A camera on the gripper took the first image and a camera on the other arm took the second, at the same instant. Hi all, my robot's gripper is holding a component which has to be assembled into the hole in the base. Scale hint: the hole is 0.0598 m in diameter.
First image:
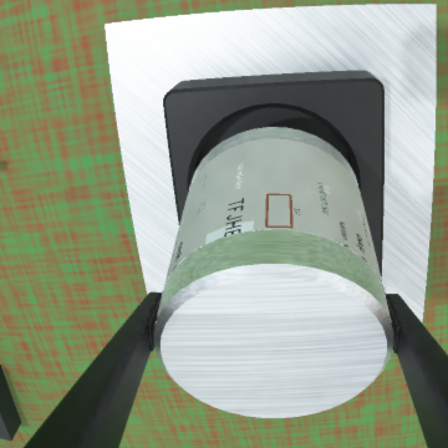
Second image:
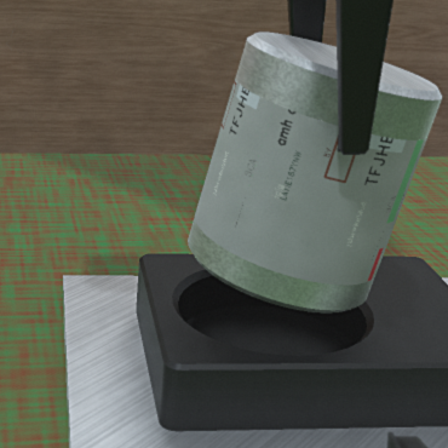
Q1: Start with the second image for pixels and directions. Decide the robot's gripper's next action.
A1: Swing the component's tail end 11° left and 3° towards the camera, pivoting on its leading end. Then slide it straight in.
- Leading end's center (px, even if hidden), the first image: [274, 201]
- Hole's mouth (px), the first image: [273, 189]
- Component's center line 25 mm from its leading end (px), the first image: [274, 247]
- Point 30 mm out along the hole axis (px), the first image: [272, 224]
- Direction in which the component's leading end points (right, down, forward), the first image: [-0.01, -0.51, 0.86]
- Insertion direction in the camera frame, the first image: [-0.01, -0.33, 0.94]
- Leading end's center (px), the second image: [275, 269]
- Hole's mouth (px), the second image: [272, 304]
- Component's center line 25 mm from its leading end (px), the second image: [300, 196]
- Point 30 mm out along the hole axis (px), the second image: [283, 216]
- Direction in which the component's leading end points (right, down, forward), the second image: [-0.26, 0.91, 0.32]
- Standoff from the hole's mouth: 12.0 mm
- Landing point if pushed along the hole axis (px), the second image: [271, 304]
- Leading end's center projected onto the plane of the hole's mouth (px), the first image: [274, 188]

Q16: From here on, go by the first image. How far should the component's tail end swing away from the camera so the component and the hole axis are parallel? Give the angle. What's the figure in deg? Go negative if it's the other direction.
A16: -11
